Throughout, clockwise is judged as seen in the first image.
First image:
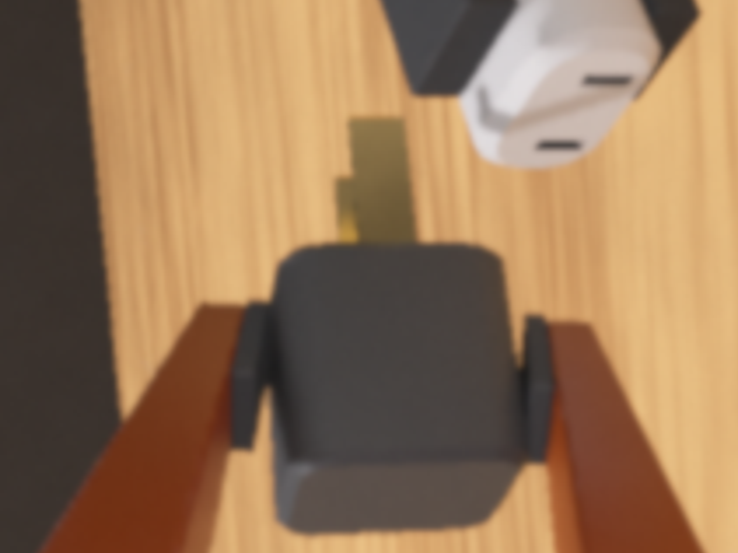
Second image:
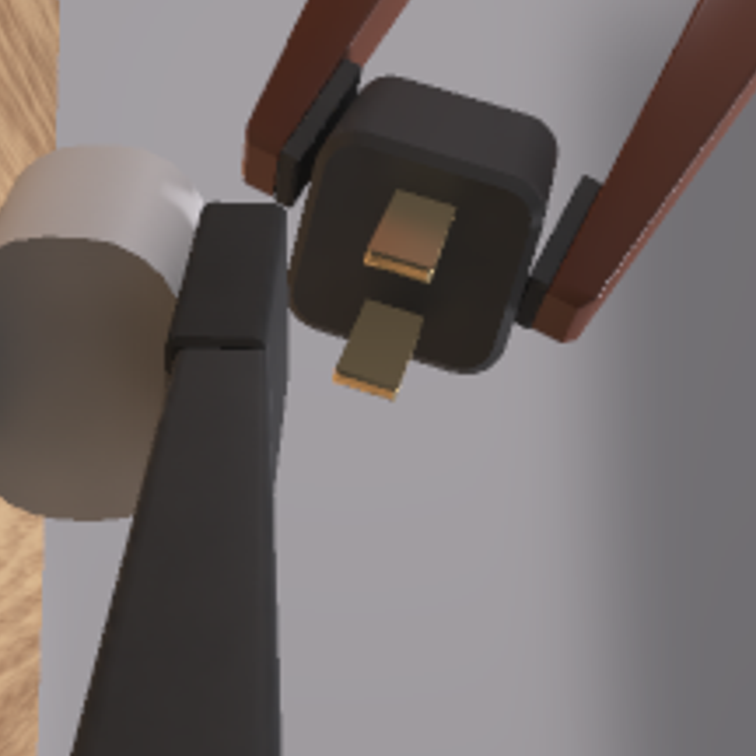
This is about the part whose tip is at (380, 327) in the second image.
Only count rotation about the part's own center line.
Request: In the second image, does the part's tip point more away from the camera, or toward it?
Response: toward
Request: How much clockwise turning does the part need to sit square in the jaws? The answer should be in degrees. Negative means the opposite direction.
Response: -7
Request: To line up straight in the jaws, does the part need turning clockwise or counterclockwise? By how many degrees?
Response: counterclockwise, 7°
